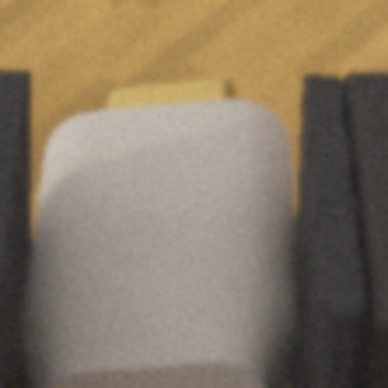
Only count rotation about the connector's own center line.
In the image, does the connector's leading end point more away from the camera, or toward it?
away

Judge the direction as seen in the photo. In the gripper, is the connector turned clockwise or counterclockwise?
counterclockwise

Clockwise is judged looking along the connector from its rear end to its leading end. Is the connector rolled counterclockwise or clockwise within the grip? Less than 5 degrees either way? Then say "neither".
counterclockwise
